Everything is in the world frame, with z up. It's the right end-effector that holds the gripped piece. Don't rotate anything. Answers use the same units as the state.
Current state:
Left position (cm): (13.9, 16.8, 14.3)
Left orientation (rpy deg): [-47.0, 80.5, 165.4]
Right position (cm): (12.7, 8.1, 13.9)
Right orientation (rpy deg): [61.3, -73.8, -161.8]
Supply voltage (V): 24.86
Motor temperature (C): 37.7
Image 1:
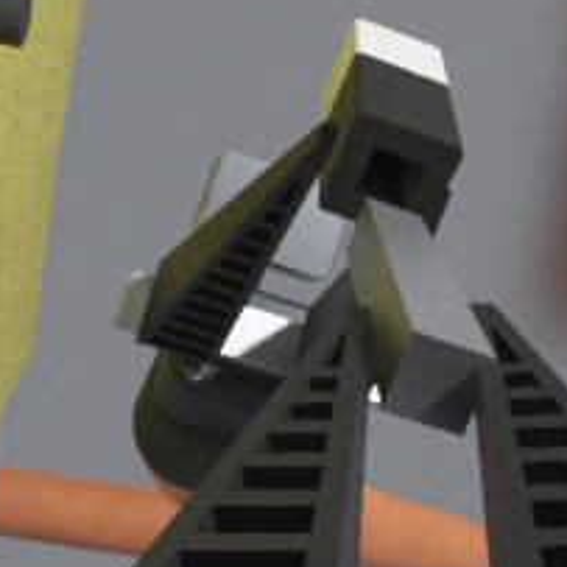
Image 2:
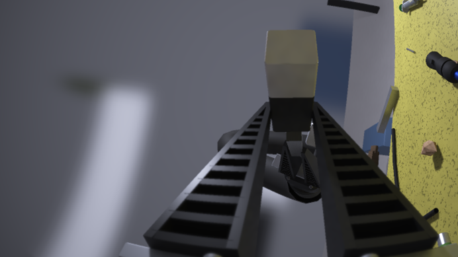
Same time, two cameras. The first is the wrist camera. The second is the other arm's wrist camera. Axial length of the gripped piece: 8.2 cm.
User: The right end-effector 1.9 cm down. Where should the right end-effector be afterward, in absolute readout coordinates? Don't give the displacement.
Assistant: (12.7, 8.1, 12.0)
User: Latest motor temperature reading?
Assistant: 37.7 C
